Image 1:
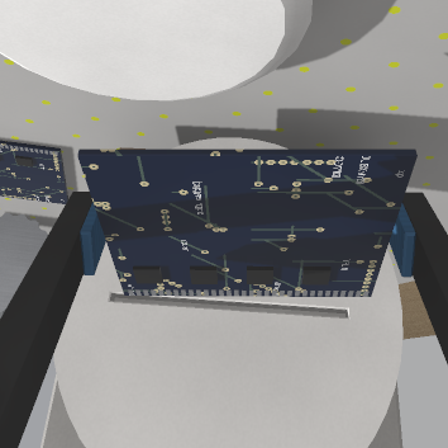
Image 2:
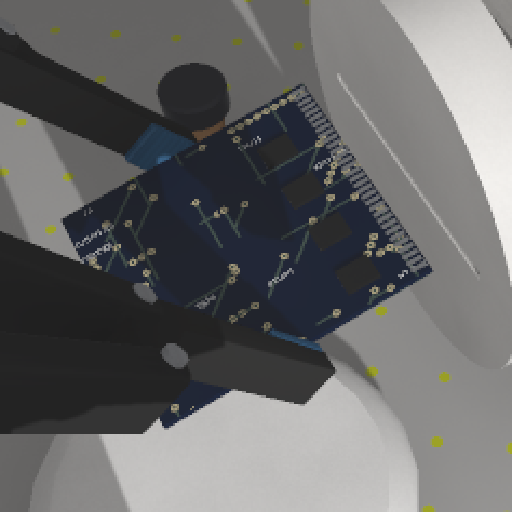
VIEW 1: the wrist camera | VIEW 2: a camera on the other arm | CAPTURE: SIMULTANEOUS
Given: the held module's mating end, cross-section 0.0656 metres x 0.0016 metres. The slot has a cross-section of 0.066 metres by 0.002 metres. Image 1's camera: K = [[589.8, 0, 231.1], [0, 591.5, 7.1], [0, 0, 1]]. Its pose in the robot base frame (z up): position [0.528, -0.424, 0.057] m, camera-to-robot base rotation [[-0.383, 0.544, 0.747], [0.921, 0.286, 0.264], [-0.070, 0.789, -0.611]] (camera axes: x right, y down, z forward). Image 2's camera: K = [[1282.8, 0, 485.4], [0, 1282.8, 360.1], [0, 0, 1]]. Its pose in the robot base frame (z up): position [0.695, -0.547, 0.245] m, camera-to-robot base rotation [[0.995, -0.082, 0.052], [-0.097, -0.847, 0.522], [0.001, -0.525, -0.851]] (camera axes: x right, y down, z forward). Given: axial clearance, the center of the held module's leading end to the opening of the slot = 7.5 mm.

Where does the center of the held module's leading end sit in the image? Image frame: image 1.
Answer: (247, 293)
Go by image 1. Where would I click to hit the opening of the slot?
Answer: (227, 304)
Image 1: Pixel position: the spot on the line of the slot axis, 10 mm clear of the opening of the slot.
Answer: (225, 296)
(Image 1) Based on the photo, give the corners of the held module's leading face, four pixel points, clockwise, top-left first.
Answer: (129, 289), (365, 291), (366, 297), (129, 296)
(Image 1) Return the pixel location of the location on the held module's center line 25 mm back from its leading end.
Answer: (246, 249)
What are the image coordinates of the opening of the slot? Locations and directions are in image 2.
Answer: (405, 171)
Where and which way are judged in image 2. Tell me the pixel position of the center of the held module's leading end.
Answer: (364, 172)
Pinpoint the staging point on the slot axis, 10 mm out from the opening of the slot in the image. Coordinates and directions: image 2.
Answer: (365, 188)
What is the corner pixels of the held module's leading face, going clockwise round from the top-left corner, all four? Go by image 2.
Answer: (305, 85), (429, 264), (430, 268), (307, 90)
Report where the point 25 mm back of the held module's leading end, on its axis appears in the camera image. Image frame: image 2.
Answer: (268, 227)
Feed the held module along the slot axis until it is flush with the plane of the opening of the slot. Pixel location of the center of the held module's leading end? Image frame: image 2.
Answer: (394, 159)
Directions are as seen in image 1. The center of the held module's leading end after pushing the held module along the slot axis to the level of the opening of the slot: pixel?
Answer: (247, 299)
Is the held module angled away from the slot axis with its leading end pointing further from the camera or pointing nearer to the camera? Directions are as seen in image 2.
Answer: Nearer
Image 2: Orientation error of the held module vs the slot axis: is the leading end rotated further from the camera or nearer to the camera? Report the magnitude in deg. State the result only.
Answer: 8° nearer
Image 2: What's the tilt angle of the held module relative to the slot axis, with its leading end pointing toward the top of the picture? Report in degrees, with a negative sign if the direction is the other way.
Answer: 6
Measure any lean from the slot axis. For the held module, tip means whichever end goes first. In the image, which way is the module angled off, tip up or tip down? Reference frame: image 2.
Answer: Tip up
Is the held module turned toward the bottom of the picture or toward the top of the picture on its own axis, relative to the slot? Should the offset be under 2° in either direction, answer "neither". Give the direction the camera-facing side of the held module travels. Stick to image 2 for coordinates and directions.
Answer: Up
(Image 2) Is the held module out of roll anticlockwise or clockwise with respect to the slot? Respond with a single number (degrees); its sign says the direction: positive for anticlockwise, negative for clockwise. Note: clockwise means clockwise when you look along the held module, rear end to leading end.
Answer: 4
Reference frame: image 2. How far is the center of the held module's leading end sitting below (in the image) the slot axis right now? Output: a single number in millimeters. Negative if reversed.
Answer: -3
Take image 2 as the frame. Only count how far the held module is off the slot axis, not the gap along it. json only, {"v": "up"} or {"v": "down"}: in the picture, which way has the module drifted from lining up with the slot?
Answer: {"v": "up"}
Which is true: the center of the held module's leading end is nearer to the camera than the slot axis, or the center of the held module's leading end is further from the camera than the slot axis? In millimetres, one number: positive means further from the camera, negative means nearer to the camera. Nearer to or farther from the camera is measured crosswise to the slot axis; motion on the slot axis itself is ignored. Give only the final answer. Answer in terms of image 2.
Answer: 5
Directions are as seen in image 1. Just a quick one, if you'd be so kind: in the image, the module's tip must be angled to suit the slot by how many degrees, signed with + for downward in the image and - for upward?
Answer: -10°
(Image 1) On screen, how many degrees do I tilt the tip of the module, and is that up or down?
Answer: 10°, up
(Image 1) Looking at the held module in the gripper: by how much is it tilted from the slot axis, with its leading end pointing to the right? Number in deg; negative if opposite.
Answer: -1
